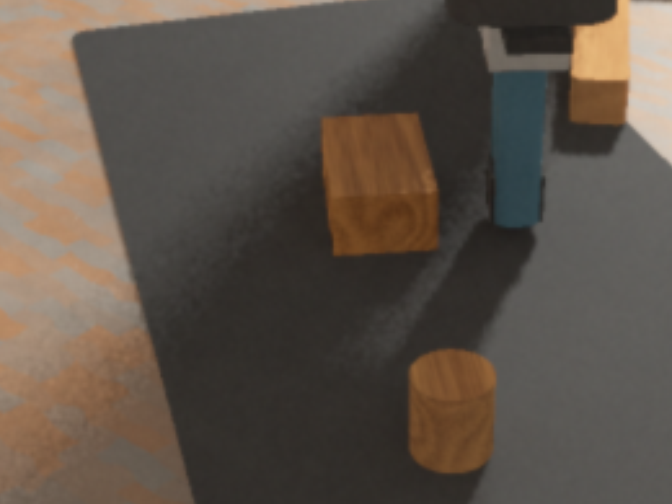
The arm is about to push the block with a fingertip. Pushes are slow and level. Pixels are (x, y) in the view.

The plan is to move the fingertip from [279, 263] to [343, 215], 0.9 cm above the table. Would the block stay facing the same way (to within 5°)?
No
